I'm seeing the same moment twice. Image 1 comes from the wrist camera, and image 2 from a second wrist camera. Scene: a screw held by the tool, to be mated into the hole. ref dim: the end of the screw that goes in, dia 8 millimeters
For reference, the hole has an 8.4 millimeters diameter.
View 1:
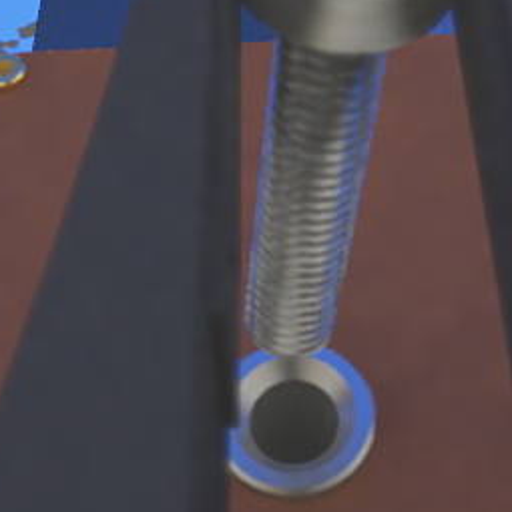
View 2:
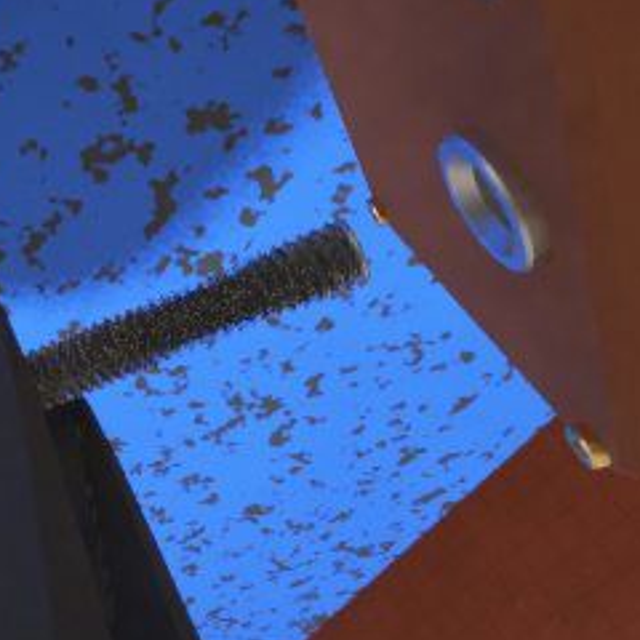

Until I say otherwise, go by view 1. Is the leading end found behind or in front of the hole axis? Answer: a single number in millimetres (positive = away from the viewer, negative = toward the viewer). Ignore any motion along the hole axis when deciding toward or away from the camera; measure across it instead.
+3
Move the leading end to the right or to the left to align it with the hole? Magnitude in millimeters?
0 mm
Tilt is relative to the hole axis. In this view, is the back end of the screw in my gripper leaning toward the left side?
No
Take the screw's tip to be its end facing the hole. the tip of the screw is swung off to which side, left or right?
left
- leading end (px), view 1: (289, 321)
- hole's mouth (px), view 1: (293, 412)
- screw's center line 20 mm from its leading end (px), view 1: (311, 177)
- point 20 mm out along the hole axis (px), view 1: (285, 287)
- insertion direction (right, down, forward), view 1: [0.03, 0.75, 0.66]
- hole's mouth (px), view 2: (480, 206)
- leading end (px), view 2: (354, 250)
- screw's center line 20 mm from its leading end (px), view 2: (171, 325)
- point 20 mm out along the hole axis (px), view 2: (278, 306)
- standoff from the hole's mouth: 11 mm
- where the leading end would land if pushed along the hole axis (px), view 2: (465, 193)
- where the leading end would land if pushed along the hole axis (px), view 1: (293, 386)
